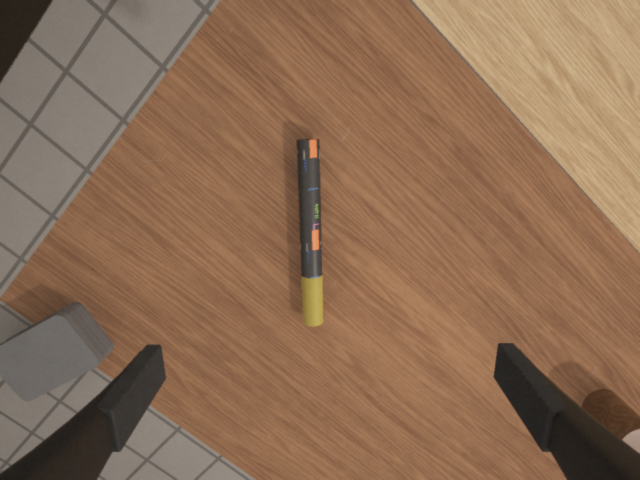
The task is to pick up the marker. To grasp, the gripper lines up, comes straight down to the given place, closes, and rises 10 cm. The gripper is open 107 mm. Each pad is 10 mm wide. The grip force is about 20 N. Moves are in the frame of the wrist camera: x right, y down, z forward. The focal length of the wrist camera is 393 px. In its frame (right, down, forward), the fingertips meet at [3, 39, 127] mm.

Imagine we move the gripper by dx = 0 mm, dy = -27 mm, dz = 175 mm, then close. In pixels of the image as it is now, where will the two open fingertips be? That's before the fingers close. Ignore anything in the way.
[254, 256] and [393, 255]

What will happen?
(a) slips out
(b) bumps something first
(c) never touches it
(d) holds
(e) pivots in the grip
d
